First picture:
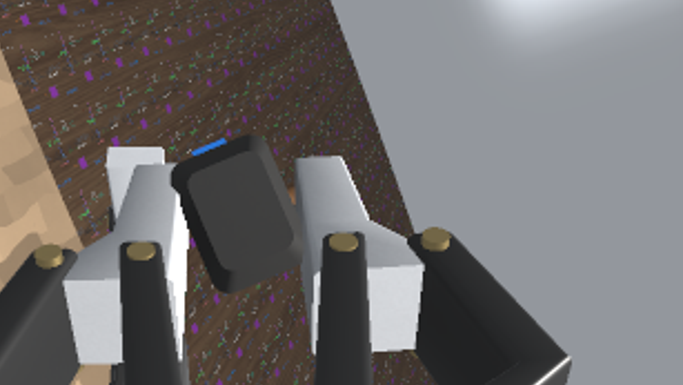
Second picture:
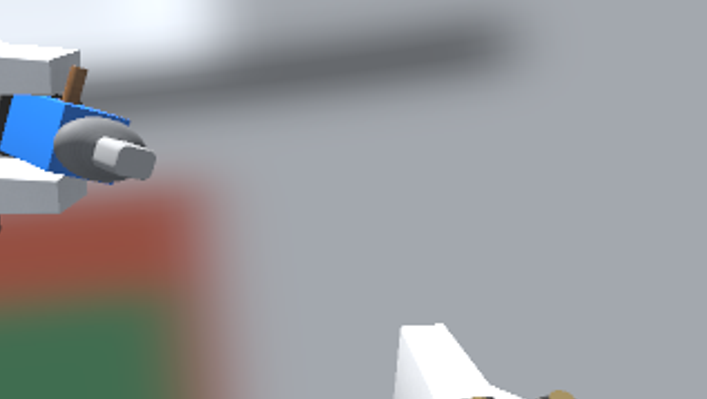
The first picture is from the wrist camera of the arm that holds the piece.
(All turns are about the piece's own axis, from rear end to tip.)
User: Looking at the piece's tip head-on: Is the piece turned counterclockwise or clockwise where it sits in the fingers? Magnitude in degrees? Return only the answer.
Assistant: 21° clockwise
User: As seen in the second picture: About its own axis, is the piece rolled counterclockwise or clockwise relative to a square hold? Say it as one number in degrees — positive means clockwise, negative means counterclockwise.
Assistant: 21
